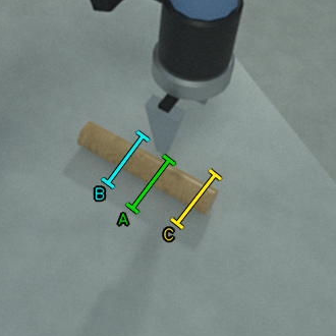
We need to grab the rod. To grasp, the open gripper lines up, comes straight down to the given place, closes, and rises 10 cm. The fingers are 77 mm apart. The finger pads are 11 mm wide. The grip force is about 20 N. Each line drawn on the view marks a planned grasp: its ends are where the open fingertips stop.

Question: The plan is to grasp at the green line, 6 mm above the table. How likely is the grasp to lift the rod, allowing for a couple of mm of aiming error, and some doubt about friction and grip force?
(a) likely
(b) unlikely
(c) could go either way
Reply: a
